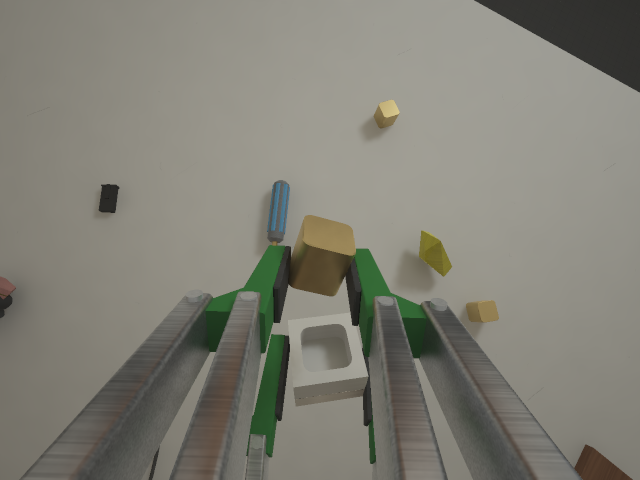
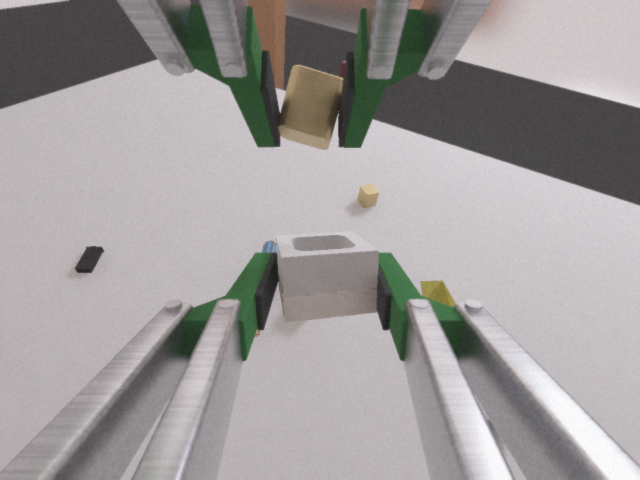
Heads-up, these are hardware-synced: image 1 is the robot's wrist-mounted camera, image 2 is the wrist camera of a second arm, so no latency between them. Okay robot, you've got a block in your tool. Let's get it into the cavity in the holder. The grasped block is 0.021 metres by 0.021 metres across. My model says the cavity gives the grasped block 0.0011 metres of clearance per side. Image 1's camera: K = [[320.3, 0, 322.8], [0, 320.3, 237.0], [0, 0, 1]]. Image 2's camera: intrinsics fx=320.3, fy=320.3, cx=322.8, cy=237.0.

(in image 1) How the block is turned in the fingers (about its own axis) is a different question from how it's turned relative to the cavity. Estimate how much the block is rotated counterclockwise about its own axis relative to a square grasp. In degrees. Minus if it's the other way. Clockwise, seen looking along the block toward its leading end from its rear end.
1

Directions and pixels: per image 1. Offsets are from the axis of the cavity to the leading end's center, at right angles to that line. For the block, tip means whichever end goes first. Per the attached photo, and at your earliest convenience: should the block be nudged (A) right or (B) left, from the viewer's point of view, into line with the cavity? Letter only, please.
A

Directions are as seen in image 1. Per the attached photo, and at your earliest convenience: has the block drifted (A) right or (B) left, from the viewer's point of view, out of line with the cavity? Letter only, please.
B

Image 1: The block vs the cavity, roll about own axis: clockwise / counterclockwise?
Clockwise

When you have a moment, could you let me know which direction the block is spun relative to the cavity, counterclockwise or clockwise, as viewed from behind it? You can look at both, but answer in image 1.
Clockwise

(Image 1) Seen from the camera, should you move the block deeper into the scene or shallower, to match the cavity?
Shallower

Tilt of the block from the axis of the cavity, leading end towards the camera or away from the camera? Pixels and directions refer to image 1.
Towards

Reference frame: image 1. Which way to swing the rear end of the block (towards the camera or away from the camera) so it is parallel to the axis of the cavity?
Towards

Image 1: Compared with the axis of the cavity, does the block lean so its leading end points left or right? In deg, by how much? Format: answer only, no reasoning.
17° left
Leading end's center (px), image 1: (312, 275)
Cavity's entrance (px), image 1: (325, 346)
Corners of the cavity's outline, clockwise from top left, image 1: (299, 328), (344, 322), (353, 366), (304, 373)
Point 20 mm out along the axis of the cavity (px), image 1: (326, 324)
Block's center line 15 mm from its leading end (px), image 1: (323, 248)
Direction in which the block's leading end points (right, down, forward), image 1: [-0.30, 0.78, 0.55]
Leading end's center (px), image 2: (303, 139)
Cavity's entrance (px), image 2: (321, 242)
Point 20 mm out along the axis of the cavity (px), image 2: (320, 191)
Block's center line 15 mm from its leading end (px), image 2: (313, 102)
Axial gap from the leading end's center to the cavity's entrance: 39.9 mm
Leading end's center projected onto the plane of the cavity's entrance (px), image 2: (306, 236)
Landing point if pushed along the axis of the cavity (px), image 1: (313, 325)

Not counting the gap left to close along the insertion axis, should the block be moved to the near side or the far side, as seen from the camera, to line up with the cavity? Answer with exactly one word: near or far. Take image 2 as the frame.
near
